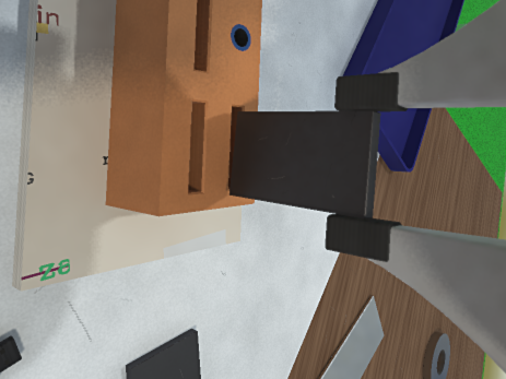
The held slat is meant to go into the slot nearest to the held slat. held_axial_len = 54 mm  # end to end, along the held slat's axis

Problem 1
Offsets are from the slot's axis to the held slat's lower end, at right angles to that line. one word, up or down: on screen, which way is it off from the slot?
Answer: down
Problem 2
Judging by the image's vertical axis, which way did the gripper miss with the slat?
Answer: Down
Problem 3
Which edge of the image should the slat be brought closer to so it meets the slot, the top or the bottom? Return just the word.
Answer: top
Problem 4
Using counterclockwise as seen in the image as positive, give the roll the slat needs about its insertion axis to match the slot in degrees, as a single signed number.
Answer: 3.5
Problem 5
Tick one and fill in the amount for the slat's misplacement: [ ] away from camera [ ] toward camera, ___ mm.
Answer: Toward camera, 2.9 mm
